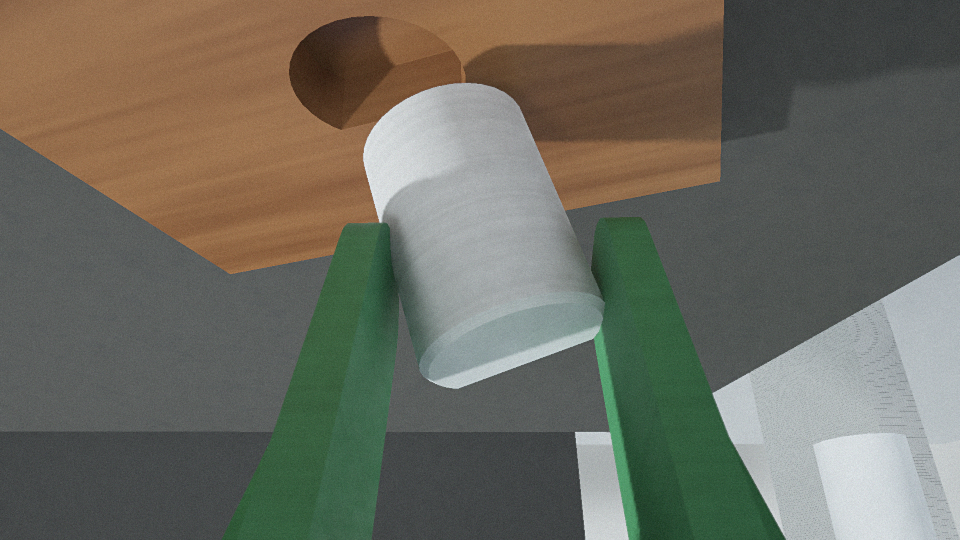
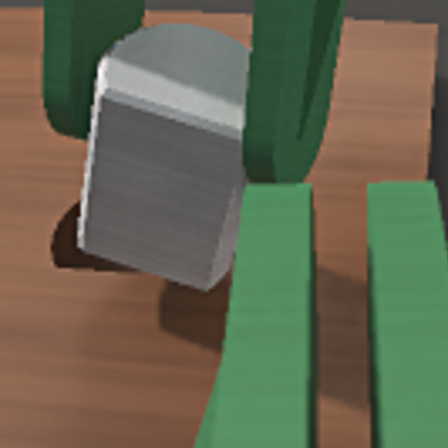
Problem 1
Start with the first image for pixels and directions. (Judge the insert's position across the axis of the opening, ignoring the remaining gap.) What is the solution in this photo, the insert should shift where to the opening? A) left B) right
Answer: A
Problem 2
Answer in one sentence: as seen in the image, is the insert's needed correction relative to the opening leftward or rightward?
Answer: Its needed correction is leftward.
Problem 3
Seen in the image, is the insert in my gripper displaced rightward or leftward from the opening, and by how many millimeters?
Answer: Rightward, 10.7 mm
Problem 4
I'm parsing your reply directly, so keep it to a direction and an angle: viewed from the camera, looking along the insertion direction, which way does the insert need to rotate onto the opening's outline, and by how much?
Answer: counterclockwise 5°
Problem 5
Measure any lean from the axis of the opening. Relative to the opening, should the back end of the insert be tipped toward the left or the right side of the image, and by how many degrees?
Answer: Toward the left side, 14 degrees
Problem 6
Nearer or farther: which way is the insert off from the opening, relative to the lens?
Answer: Farther
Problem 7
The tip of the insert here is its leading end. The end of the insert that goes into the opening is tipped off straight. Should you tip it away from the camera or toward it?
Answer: toward
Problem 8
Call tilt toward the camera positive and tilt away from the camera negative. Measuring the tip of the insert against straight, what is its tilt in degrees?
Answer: -5°
